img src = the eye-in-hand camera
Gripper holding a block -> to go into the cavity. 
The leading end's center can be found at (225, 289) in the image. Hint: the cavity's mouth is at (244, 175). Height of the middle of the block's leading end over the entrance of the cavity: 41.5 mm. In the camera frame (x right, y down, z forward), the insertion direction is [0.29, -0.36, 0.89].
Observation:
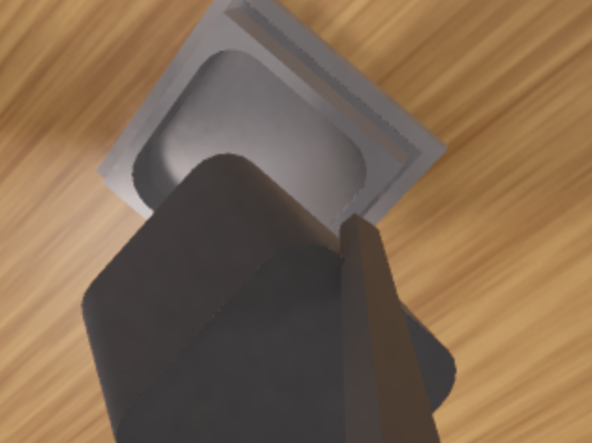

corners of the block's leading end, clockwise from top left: (222, 135), (372, 267), (227, 418), (62, 313)
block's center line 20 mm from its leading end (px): (258, 344)
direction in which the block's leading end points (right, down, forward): [-0.29, -0.43, 0.85]
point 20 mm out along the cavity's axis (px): (216, 200)
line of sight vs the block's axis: 32 degrees
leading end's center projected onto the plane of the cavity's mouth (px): (280, 220)
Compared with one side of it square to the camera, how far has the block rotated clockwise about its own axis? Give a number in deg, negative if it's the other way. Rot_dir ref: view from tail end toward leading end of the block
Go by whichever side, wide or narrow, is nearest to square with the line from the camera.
-19
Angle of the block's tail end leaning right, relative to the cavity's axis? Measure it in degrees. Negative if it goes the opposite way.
34
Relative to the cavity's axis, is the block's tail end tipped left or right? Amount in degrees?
34 degrees right
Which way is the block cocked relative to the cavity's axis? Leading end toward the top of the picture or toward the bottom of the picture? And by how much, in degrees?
5 degrees up
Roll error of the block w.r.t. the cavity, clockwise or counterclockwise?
clockwise
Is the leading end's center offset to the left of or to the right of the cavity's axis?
right
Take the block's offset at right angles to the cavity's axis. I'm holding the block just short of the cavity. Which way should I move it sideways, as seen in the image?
Left.
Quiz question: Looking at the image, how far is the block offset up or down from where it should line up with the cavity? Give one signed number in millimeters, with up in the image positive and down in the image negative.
-10 mm
